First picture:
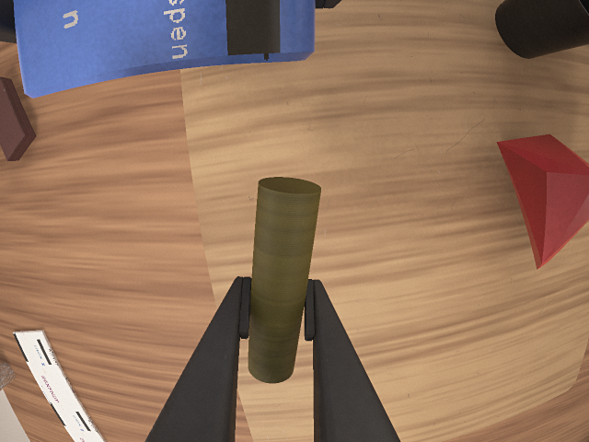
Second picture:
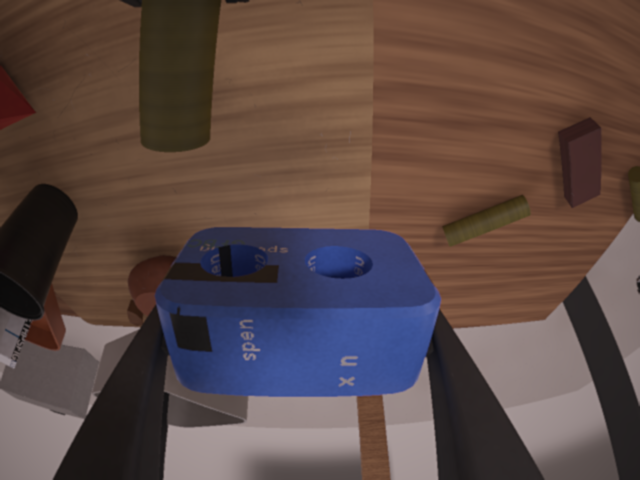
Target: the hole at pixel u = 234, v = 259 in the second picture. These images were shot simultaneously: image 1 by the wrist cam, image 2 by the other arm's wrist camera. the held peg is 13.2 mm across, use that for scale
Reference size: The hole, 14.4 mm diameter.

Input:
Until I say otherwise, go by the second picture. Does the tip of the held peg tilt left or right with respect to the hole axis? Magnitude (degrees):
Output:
3° left
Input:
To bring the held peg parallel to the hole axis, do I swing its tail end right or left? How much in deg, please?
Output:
3° left
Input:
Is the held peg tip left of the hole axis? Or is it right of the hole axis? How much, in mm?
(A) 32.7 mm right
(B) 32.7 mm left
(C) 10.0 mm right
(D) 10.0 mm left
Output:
D
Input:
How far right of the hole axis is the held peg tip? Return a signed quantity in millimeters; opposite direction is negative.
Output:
-10.0
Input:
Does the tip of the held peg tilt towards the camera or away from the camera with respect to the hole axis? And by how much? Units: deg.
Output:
13° away
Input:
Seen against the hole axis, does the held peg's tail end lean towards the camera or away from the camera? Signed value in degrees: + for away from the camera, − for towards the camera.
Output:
-13
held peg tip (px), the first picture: (289, 184)
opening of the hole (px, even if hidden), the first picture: (237, 58)
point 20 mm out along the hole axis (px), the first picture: (243, 154)
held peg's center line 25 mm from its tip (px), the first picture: (278, 287)
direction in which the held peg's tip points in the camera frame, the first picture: [0.11, -0.93, -0.35]
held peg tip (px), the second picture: (175, 138)
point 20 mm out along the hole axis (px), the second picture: (229, 165)
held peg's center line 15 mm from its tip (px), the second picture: (177, 57)
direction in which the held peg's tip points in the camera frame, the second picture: [-0.17, 0.80, 0.57]
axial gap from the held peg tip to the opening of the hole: 25.8 mm
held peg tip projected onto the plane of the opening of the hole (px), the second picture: (187, 263)
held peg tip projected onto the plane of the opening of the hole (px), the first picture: (288, 57)
